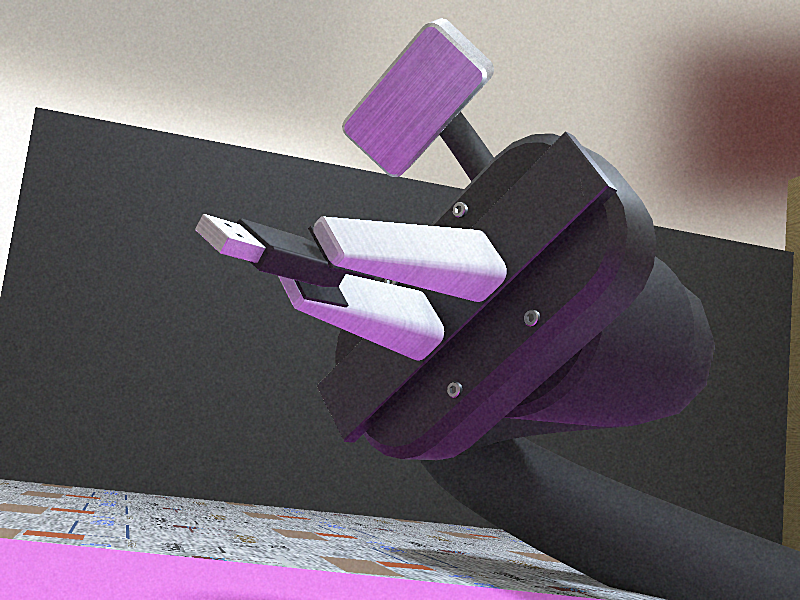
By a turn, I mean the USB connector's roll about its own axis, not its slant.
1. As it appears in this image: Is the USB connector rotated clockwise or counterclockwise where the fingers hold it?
Counterclockwise
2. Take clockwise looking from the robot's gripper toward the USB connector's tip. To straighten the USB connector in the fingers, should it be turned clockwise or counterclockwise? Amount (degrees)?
18° counterclockwise
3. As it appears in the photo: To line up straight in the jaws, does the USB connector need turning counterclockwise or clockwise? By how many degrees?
18° clockwise
